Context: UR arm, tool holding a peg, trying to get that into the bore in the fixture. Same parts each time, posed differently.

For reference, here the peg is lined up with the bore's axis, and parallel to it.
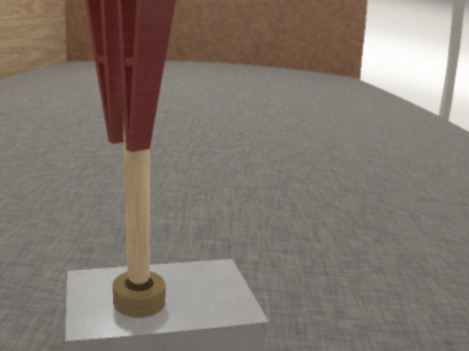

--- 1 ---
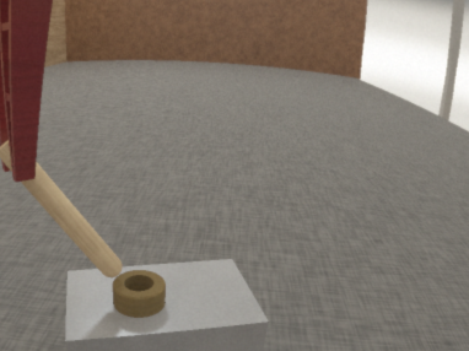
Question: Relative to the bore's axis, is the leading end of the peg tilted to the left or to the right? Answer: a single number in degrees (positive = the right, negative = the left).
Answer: 33.7

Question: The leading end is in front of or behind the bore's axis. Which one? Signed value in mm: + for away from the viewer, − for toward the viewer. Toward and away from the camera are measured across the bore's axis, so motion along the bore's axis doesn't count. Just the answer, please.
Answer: 3.0

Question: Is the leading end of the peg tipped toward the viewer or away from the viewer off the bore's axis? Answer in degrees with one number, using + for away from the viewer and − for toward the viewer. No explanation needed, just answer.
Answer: 2.7
